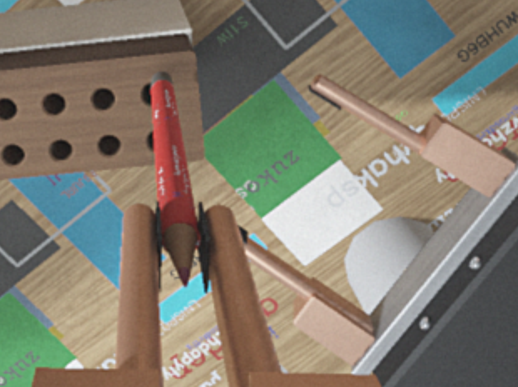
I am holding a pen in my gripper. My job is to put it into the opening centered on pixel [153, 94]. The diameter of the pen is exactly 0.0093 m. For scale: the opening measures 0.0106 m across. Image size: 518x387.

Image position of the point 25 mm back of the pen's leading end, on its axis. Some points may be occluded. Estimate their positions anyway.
[163, 99]
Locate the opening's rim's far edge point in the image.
[154, 105]
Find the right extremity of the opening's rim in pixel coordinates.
[165, 93]
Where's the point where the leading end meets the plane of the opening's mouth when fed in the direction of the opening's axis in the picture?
[160, 74]
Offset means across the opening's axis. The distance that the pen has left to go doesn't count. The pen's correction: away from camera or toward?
Away from the camera.
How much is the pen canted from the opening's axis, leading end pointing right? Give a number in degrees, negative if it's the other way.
0
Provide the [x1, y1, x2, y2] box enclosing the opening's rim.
[142, 83, 165, 105]
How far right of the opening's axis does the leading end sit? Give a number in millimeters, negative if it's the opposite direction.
4
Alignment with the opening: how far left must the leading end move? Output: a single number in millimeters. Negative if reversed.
4
